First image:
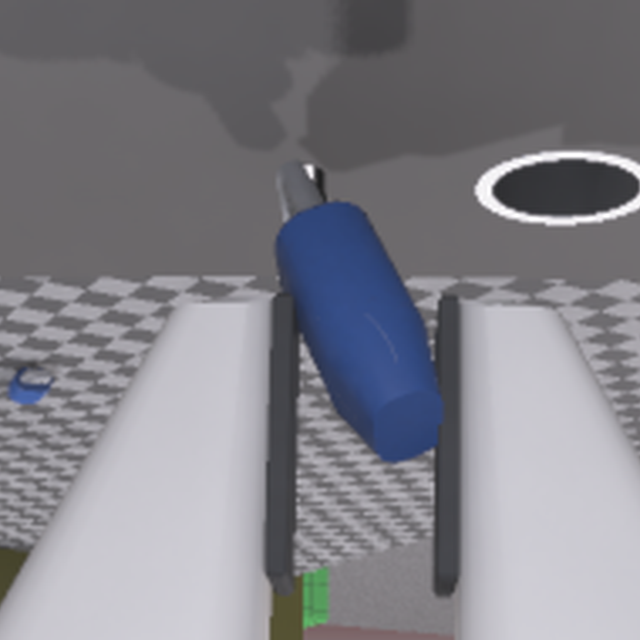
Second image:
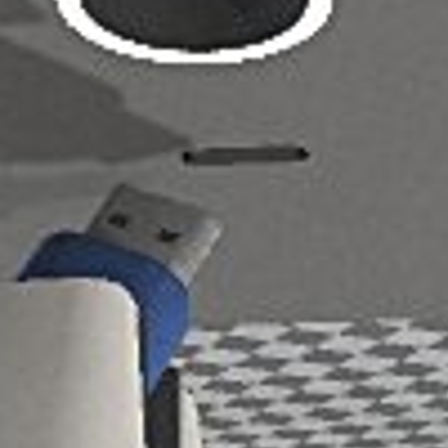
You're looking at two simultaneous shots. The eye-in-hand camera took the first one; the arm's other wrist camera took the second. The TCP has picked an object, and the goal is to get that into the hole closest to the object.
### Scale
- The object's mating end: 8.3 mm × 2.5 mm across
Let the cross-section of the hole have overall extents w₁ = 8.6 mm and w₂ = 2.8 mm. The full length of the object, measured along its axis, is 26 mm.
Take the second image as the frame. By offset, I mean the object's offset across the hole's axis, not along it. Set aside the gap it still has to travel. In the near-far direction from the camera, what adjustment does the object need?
Move it nearer the camera.
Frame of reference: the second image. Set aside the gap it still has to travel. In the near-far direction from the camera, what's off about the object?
It's too far from the camera.
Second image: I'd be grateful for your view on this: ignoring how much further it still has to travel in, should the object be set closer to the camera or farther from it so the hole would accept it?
closer
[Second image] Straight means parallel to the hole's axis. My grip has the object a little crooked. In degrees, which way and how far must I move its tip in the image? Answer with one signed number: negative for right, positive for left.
25°
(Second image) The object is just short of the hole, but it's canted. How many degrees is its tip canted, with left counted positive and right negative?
-25°
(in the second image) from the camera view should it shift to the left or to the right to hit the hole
to the right
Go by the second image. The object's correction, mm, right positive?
5.0 mm
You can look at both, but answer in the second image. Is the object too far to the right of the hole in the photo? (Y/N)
N
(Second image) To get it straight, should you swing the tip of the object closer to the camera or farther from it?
closer
